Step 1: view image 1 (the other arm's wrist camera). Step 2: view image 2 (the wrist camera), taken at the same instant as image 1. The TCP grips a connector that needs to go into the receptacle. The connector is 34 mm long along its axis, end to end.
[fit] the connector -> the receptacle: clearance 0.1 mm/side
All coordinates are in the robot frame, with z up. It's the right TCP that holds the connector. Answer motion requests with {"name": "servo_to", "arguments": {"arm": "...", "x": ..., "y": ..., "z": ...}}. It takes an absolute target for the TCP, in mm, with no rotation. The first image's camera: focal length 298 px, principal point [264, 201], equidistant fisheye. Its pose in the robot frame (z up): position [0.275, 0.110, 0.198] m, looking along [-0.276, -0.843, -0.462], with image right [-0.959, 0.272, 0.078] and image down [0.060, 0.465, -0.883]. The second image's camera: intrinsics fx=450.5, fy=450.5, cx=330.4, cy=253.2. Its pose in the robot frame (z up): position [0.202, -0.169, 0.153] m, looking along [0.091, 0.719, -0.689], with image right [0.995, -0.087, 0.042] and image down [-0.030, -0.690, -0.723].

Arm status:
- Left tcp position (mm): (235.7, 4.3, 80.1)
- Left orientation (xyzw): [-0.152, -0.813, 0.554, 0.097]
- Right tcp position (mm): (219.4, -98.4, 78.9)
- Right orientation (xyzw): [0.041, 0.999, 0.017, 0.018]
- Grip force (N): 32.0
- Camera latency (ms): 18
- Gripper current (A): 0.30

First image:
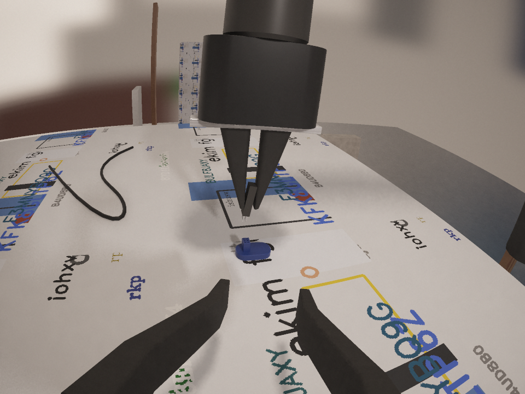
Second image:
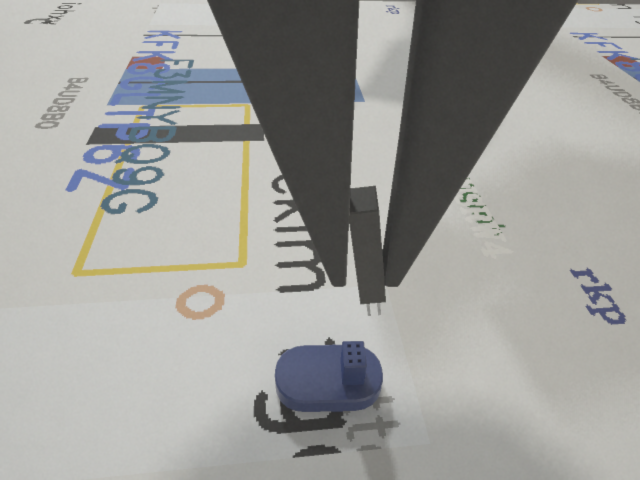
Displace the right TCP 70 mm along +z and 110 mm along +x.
{"name": "servo_to", "arguments": {"arm": "right", "x": 329.4, "y": -98.4, "z": 148.9}}

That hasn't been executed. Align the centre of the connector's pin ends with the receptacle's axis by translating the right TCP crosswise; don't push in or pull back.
{"name": "servo_to", "arguments": {"arm": "right", "x": 216.3, "y": -97.8, "z": 78.9}}
